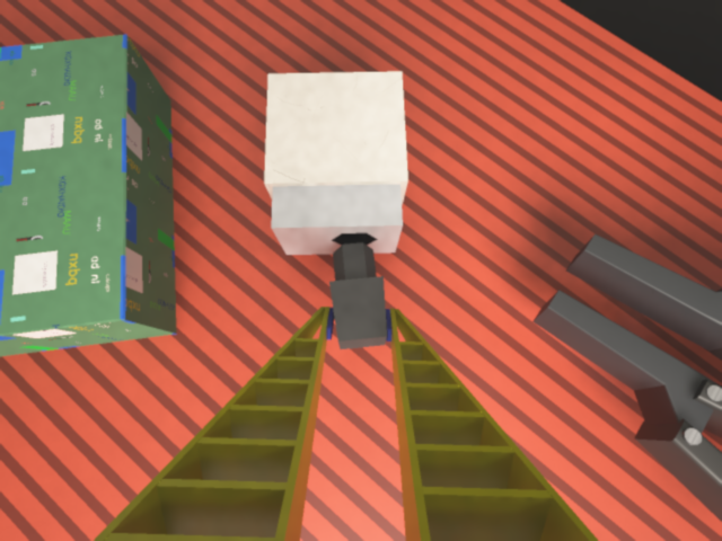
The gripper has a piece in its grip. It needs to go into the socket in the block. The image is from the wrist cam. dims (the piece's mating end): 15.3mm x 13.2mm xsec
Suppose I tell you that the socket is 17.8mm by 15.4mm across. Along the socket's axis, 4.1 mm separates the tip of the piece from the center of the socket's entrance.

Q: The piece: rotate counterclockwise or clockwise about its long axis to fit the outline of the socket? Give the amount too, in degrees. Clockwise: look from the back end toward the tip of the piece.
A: 0°
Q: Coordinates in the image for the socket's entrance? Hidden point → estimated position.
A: (354, 239)
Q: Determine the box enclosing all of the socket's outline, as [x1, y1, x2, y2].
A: [332, 232, 376, 246]
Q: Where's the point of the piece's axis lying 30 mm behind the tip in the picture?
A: (361, 328)
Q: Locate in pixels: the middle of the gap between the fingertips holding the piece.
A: (359, 313)
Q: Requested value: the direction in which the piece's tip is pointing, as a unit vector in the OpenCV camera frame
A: [-0.10, -0.93, 0.35]
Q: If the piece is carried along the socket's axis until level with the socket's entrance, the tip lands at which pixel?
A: (352, 240)
